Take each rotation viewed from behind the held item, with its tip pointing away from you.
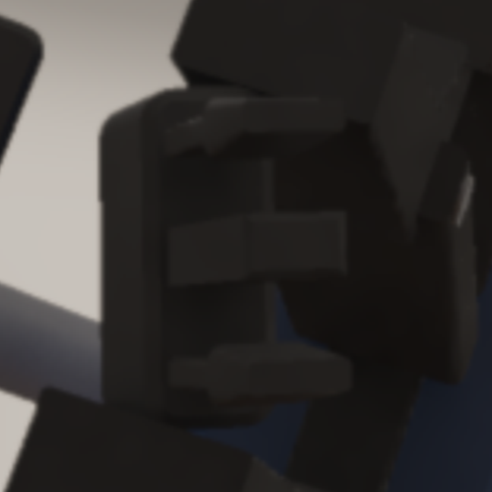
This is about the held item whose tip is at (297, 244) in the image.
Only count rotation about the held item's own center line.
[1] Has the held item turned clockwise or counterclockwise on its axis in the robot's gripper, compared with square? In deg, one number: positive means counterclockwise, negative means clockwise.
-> -22
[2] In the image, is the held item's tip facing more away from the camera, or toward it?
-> Toward
